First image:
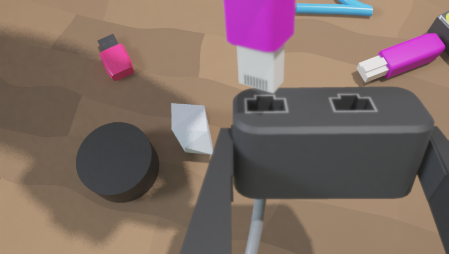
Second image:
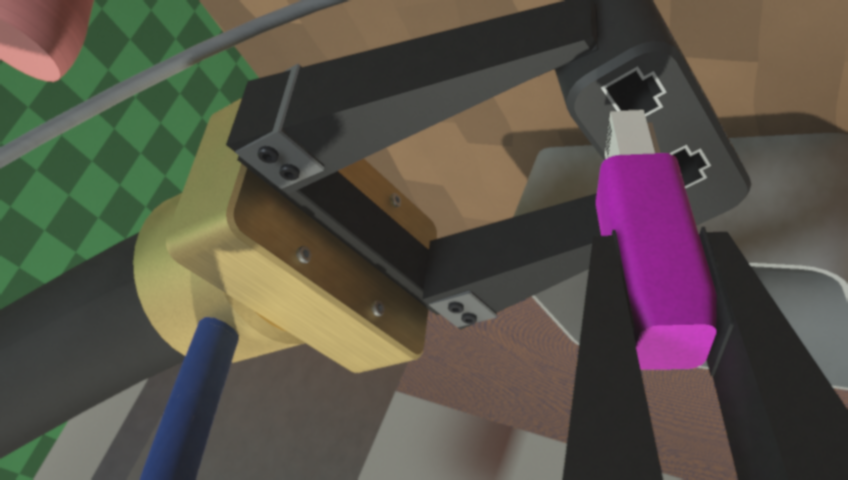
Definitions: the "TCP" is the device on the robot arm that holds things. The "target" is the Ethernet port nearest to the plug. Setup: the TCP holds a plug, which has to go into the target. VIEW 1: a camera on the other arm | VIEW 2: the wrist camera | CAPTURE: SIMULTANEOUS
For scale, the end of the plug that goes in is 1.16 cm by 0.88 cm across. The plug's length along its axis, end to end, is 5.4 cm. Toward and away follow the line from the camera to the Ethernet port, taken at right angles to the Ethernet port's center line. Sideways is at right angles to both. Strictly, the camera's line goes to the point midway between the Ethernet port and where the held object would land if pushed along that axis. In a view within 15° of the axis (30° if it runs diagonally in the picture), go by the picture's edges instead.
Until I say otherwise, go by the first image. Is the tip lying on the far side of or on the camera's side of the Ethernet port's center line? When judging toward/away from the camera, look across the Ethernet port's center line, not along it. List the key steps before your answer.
The first image: tip at (261, 82), Ethernet port at (265, 105)
The second image: tip at (623, 131), Ethernet port at (632, 97)
Let g be the gap along the axis, d the offset away from the first image's camera, and s the offset to the right in the first image
s ≈ -1.8 mm
In the first image it looks 6.7 mm out along the axis: 0.84 g + 0.54 d = 6.7
In the second image it looks -4.3 mm across the axis (right is positive): 1.0 d + 0.05 s = -4.3
Solving: g = 10.7 mm, d = -4.2 mm
So: Camera's side
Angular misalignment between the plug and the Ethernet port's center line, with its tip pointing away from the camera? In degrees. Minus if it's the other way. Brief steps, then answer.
Tip at (261, 82)
20 mm back along its center line: (260, 20)
If it were straight, that would be at (263, 18)
The difference has a component of 2.3 px towards the camera
At about 1.36 px/mm, that's 2.3 / 1.36 = 1.7 mm
Its rear end leans asin(1.7 / 20) = 5° that way, so its tip points away from the camera
So: 5
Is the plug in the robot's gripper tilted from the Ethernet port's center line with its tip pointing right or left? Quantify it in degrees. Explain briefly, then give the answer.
Tip at (261, 82)
20 mm back along its center line: (260, 20)
If it were straight, that would be at (263, 18)
The difference has a component of 3.0 px left
At about 3.73 px/mm, that's 3.0 / 3.73 = 0.8 mm
Its rear end leans asin(0.8 / 20) = 2° that way, so its tip points right
So: 2 deg right
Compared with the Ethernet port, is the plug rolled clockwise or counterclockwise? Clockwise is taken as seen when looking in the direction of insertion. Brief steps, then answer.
Across its tip, its midline runs from (244, 78) to (278, 87)
Matched to the Ethernet port, that would run from (241, 83) to (280, 81)
So it's rolled about 32° clockwise
So: Clockwise
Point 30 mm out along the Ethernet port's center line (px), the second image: (672, 192)
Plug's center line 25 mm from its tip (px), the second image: (643, 218)
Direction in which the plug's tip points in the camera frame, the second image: [0.03, -0.75, 0.66]
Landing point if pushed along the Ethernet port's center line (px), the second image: (611, 100)
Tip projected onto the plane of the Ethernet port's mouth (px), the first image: (260, 112)
